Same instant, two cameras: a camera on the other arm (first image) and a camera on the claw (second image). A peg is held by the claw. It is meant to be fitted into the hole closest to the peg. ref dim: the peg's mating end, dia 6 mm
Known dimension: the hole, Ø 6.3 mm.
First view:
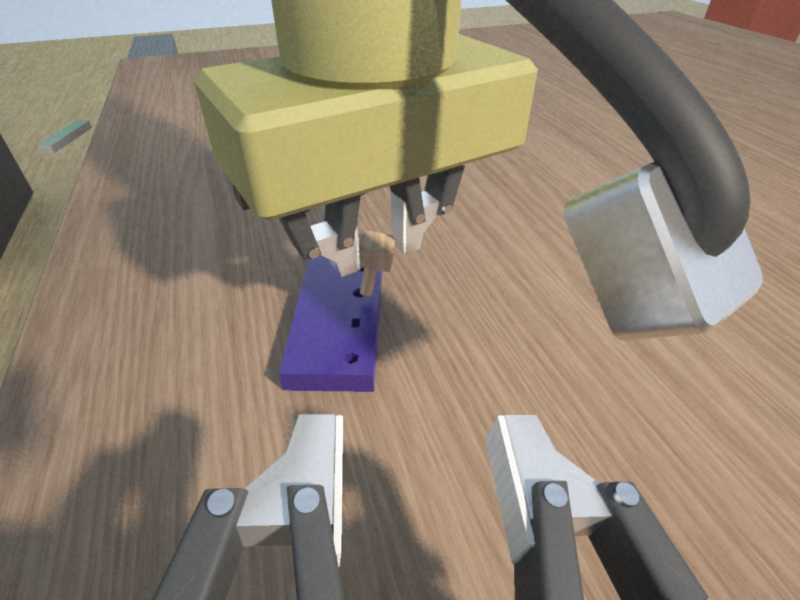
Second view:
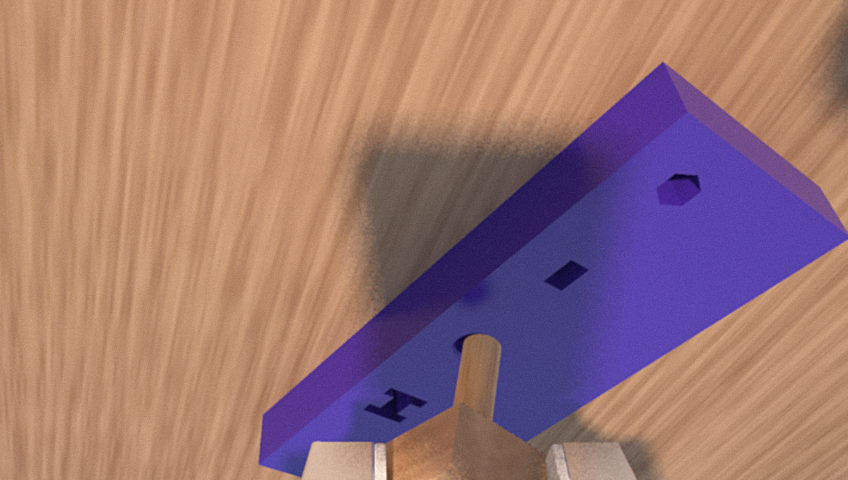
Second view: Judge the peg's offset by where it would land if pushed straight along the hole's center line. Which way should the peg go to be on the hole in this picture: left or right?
left
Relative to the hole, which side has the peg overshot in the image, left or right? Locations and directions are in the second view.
Right
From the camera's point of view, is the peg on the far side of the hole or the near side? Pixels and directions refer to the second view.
The near side
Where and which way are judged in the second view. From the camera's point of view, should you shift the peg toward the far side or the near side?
The far side
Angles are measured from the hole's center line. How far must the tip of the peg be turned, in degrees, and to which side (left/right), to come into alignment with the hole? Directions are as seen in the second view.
13.0 degrees, left
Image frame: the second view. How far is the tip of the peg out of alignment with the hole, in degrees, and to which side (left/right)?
13.0 degrees, right
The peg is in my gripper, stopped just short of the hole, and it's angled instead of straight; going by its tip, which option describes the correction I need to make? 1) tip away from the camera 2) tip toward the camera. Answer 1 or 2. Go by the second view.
2
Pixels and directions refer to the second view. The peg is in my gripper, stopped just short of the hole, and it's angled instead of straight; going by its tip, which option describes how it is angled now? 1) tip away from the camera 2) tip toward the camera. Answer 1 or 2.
1
